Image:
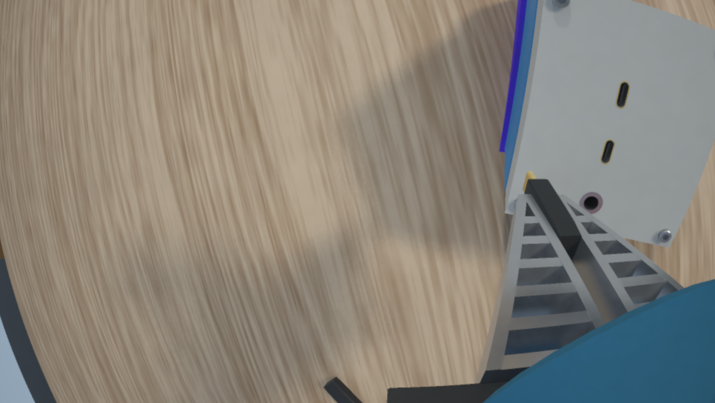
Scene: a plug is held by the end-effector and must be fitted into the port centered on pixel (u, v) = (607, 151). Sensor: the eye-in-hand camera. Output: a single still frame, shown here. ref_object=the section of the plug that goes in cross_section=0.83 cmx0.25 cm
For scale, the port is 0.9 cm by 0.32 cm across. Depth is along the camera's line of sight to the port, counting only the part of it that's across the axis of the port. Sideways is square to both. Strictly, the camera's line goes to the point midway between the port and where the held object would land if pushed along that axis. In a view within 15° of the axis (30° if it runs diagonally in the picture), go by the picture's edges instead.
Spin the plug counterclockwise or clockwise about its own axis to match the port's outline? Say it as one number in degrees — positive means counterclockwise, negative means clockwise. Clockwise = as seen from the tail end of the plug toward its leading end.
-2
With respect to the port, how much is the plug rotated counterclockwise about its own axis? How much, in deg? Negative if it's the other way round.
2
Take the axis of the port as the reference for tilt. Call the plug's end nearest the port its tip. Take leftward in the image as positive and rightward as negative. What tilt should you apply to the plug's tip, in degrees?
-13°
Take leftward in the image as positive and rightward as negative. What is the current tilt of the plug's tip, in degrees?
13°
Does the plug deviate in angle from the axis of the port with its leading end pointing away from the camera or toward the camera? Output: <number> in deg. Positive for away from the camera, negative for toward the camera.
-14
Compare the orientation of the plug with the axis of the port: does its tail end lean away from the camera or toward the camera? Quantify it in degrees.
away, 14°
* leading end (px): (527,180)
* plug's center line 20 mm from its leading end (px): (547,216)
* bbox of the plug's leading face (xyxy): [522, 170, 532, 190]
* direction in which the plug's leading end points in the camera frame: [0.01, -0.60, 0.80]
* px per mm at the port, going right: 2.6
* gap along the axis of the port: 8.8 mm
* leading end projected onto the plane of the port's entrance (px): (526,170)
